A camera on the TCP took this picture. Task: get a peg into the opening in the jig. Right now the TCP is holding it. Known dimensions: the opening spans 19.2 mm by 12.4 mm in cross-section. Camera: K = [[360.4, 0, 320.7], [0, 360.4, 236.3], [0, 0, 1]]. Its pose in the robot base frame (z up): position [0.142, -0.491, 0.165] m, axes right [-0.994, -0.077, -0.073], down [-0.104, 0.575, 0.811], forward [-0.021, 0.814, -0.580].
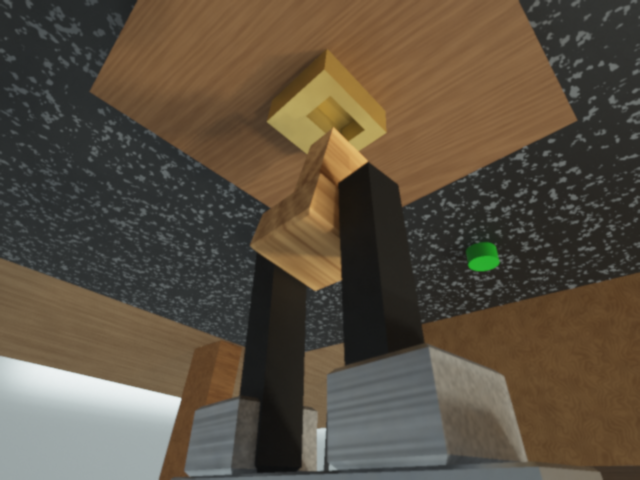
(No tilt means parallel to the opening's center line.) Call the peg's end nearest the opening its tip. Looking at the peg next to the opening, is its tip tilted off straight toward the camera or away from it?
Its tip is tilted off away from the camera.
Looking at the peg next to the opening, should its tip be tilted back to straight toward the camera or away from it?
Its tip should be tilted back toward the camera.
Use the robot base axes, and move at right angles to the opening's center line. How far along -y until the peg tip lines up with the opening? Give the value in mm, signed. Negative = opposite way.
-1
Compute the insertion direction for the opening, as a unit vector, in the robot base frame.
[0.00, 0.00, -1.00]
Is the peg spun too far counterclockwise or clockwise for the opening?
Counterclockwise
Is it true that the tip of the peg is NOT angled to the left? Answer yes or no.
yes
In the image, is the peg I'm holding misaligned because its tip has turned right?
Yes
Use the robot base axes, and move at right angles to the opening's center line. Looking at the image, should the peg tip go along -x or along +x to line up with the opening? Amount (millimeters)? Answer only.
2 mm +x
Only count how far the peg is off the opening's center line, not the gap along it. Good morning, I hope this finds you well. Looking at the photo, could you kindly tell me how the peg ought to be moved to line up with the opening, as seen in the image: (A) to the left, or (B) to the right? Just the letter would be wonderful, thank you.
A
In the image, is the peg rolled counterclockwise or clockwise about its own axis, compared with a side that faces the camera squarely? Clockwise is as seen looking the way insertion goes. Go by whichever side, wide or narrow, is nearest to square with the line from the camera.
clockwise
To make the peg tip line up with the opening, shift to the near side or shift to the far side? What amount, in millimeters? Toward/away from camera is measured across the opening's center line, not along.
1 mm to the far side
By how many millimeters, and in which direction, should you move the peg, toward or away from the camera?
1 mm away from the camera
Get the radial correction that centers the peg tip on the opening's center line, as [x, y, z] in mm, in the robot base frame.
[2.3, 0.9, 0.0]
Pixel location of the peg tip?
[340, 154]
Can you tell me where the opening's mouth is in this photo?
[335, 123]
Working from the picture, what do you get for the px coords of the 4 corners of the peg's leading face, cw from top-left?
[310, 145], [333, 127], [369, 163], [346, 178]
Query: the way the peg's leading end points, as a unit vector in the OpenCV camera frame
[0.20, -0.75, 0.63]
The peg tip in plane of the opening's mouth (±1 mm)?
no
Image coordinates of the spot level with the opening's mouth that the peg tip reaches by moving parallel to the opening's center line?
[342, 121]
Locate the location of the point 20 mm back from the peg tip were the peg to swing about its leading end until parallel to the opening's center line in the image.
[337, 198]
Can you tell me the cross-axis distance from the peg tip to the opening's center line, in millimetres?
2
